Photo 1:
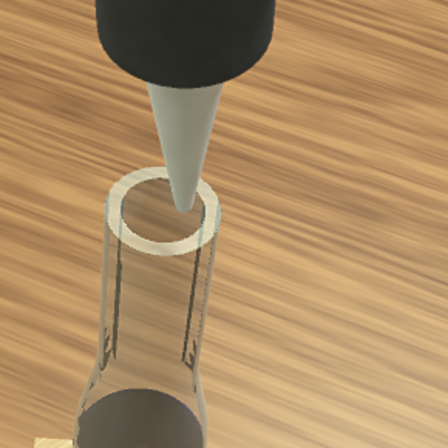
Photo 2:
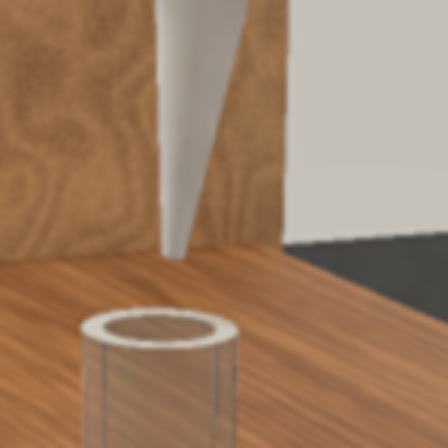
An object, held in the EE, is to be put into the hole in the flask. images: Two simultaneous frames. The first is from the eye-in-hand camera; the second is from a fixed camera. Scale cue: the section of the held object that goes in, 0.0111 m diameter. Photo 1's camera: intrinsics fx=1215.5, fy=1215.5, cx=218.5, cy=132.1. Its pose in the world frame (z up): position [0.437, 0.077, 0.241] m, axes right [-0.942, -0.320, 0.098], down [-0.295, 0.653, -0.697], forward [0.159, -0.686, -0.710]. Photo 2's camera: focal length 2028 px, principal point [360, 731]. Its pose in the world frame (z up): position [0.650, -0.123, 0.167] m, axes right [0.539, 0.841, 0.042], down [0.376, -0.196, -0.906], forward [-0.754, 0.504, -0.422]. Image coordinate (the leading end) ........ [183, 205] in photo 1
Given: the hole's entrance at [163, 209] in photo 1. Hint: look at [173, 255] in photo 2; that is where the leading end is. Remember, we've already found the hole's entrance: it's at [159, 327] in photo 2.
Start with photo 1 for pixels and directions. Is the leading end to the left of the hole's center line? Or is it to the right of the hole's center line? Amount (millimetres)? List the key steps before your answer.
Leading end at [183, 205], hole at [163, 209]
Gap along the axis ≈ 6.3 mm
Pushed straight in, it lands at [180, 236]
Its miss has a component of 19.9 px to the right
Scale that way ≈ 7.43 px/mm
Offset = 19.9 / 7.43 = 2.7 mm
Final answer: Right, 2.7 mm
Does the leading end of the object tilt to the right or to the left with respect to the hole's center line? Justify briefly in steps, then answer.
Leading end at [183, 205]
30 mm back along its center line: [185, 45]
If it were straight, that would be at [204, 30]
The difference has a component of 17.9 px to the left
At about 8.97 px/mm, that's 17.9 / 8.97 = 2.0 mm
Its top leans asin(2.0 / 30) = 4° that way, so its leading end points to the right
Final answer: Right
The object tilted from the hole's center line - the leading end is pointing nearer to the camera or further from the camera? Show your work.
If it were straight, the object would be seen about 41° from end-on
It's seen about 36° from end-on
Its top leans 41 - 36 = 5° nearer to the camera, so its leading end points further from the camera
Final answer: Further
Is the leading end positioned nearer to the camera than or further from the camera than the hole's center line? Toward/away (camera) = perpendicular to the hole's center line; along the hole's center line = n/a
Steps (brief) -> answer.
Photo 1: leading end at [183, 205], hole at [163, 209]
Photo 2: leading end at [173, 255], hole at [159, 327]
Let g be the gap along the axis, d the offset away from photo 1's camera, and s the offset to the right in photo 1
s ≈ 2.7 mm
In photo 1 it looks 0.8 mm out along the axis: 0.65 g + 0.76 d - 0.01 s = 0.8
In photo 2 it looks 7.3 mm out along the axis: 0.97 g - 0.16 d + 0.18 s = 7.3
Solving: g = 6.3 mm, d = -4.3 mm
Final answer: Nearer
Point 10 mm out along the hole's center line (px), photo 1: [168, 159]
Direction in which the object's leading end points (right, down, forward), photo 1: [-0.03, 0.64, 0.77]
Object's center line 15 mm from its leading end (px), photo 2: [190, 105]
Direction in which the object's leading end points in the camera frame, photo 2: [-0.15, 0.91, 0.40]
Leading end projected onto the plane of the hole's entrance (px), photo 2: [173, 316]
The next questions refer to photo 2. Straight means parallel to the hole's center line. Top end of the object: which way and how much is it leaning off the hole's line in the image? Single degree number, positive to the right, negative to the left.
6°
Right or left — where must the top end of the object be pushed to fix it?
It must be pushed to the left.
